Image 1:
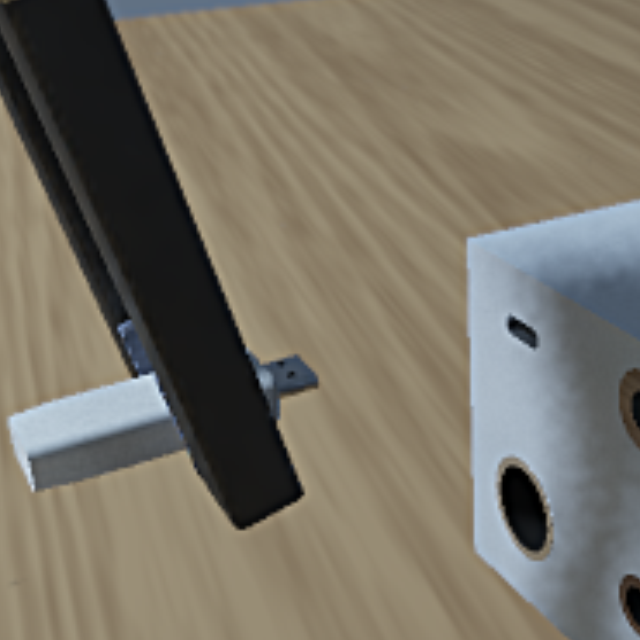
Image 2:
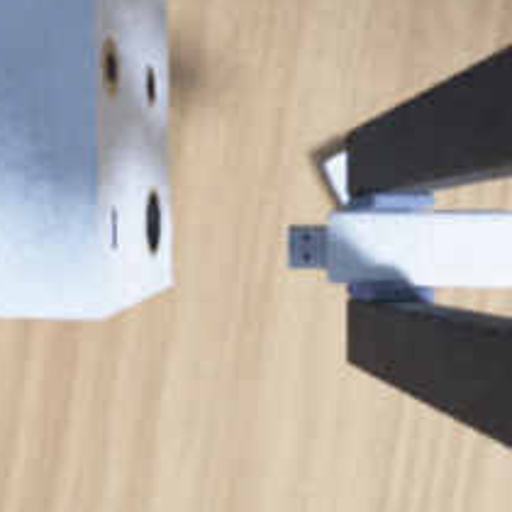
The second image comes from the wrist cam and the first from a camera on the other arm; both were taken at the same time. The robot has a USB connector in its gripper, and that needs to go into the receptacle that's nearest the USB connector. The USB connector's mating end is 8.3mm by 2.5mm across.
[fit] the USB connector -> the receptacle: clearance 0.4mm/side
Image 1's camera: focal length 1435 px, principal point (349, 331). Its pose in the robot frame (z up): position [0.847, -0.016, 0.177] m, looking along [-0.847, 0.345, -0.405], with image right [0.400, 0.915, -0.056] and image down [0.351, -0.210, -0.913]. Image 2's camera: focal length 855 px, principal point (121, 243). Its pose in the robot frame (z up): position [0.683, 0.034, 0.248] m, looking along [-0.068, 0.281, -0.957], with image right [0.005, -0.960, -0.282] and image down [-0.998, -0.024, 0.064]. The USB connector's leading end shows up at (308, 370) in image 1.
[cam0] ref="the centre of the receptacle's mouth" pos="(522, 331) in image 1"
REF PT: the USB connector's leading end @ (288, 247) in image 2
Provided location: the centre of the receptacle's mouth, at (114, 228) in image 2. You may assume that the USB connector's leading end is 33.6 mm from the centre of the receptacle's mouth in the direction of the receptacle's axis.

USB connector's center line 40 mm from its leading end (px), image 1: (36, 449)
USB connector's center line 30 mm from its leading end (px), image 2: (461, 247)
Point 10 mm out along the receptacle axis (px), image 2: (164, 227)
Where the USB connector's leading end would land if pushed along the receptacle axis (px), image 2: (114, 247)
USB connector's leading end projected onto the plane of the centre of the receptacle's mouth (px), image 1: (509, 320)

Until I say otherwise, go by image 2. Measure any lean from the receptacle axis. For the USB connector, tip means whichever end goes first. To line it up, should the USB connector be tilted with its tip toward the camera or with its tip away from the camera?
Tilt it 3° with its tip away from the camera.

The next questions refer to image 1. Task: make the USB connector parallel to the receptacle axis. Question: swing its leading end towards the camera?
No
